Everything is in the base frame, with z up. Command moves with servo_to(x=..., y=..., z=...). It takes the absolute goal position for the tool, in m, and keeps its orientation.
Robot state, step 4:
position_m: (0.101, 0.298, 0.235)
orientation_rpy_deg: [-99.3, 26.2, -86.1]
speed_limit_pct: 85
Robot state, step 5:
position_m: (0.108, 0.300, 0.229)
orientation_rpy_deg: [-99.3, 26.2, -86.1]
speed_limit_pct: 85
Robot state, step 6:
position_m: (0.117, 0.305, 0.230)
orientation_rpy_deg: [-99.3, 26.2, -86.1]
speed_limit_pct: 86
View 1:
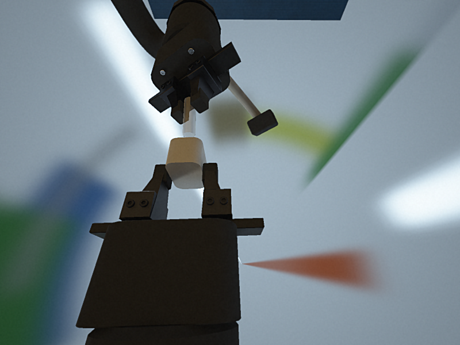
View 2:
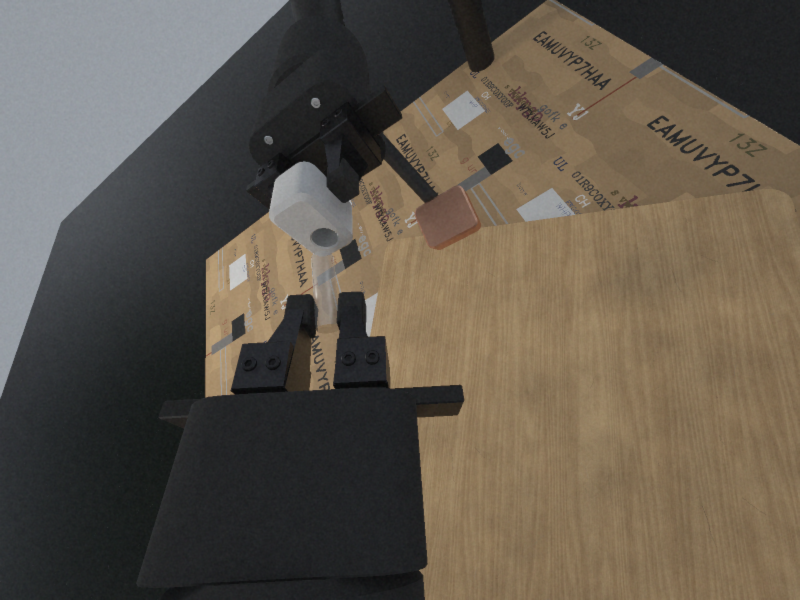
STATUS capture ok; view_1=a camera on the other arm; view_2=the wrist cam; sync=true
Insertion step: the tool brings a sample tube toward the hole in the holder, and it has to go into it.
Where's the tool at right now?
(0.117, 0.305, 0.230)
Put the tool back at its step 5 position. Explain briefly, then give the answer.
Now at (0.117, 0.305, 0.230)
Move by (-0.009, -0.005, -0.001)
x: 0.117 - 0.009 = 0.108
y: 0.305 - 0.005 = 0.300
z: 0.230 - 0.001 = 0.229
Final answer: servo_to(x=0.108, y=0.300, z=0.229)
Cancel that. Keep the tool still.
servo_to(x=0.117, y=0.305, z=0.230)
